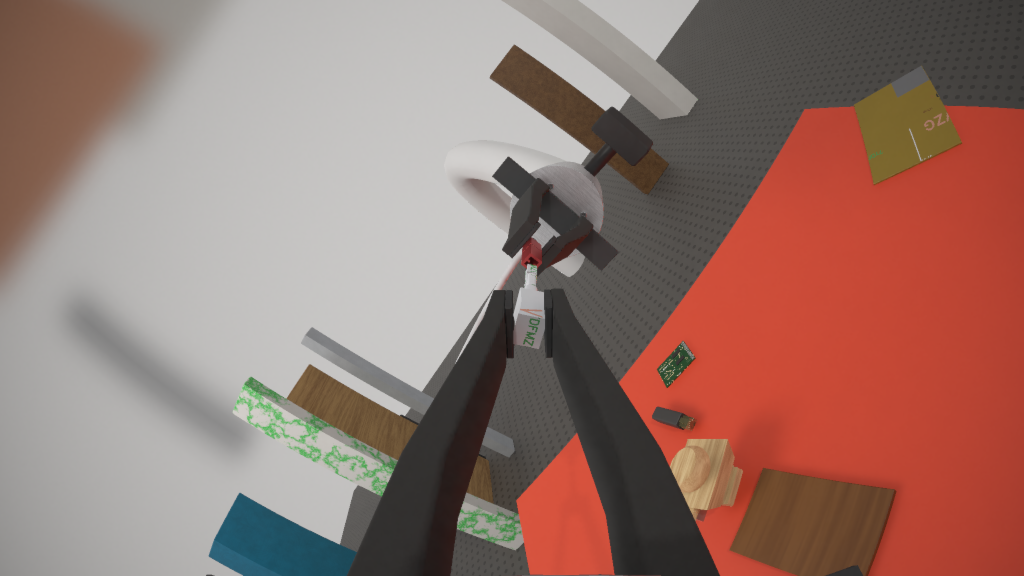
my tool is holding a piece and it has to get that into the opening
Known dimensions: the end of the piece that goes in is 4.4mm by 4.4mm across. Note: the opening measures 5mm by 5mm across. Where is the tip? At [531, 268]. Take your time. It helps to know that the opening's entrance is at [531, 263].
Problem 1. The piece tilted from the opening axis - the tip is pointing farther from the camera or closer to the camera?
closer
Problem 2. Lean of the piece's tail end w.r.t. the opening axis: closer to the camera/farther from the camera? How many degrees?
2.4 degrees farther
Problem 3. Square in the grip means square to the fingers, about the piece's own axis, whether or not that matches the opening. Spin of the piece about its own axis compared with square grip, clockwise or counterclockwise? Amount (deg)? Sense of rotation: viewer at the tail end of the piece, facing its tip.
Can't tell exactly from this view: probably between 33.0 degrees clockwise and 6.0 degrees clockwise. A closer look or another angle would help.
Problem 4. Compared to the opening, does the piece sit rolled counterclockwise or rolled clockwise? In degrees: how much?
Hard to tell from this view: probably between 6.0 degrees counterclockwise and 33.0 degrees counterclockwise. I'd look again from closer, or from another side.
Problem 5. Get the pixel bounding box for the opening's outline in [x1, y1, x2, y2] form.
[524, 256, 538, 269]
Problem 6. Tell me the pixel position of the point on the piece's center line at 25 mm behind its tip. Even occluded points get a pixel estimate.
[530, 295]
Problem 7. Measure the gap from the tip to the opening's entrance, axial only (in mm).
6.9
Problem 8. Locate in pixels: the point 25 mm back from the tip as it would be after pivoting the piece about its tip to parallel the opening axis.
[530, 292]
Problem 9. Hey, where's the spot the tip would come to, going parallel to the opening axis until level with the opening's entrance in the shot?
[531, 263]
